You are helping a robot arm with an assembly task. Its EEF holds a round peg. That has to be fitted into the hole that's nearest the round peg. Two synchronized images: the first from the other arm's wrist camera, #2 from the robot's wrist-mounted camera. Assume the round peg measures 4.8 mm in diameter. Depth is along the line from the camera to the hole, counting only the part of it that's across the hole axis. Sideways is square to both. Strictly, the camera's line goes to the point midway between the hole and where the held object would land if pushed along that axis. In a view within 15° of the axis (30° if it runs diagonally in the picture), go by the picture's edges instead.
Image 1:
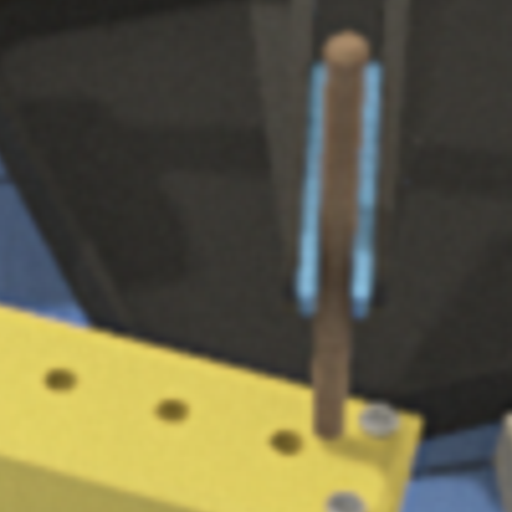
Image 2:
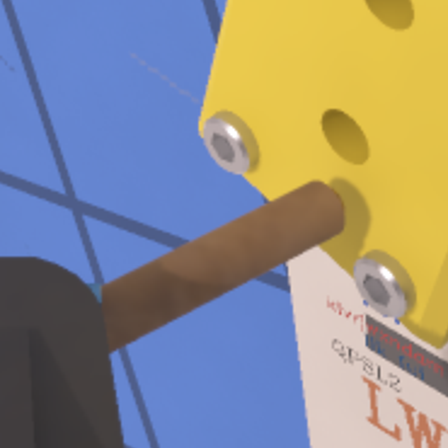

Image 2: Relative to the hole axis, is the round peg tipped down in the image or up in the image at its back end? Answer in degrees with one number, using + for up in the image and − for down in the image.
9
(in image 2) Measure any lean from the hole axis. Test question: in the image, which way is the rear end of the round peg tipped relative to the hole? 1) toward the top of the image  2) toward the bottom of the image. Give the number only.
1
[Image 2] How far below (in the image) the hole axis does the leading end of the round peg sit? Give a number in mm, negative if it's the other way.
3.6
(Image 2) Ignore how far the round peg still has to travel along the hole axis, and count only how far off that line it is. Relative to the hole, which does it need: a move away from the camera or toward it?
toward
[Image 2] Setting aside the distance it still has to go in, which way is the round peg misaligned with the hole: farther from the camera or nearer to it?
Farther
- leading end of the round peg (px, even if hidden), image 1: (328, 431)
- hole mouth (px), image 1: (287, 442)
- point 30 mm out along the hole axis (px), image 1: (313, 278)
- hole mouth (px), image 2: (345, 136)
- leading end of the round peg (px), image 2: (332, 203)
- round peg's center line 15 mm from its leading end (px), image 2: (191, 275)
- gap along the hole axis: 2.3 mm
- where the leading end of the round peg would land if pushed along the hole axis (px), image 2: (350, 189)
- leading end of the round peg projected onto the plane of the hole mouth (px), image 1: (325, 442)
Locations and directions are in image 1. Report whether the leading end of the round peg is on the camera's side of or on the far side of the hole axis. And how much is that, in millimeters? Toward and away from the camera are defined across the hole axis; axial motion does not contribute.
1.1 mm to the far side
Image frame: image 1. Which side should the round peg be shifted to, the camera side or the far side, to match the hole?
The camera side, 1.1 mm.
